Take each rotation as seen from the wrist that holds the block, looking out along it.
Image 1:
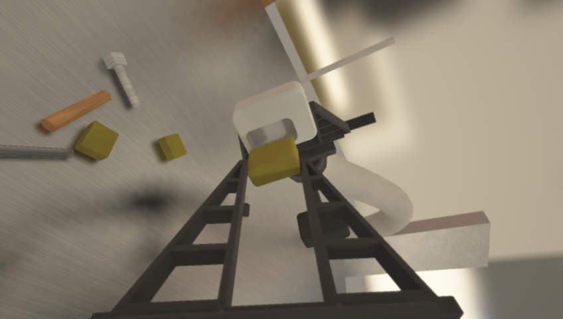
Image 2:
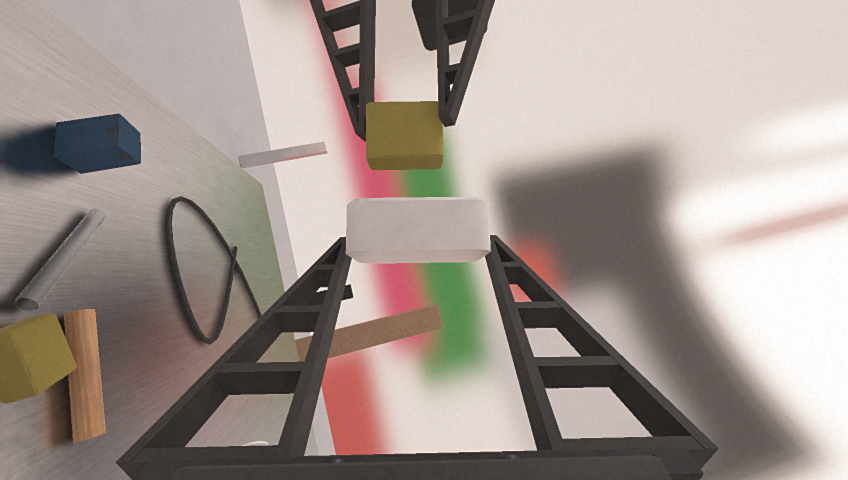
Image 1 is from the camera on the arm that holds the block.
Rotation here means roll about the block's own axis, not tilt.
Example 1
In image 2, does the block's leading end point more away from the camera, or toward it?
toward
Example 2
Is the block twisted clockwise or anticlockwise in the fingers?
anticlockwise
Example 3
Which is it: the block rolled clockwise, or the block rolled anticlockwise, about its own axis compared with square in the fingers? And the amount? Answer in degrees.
anticlockwise, 20.3°
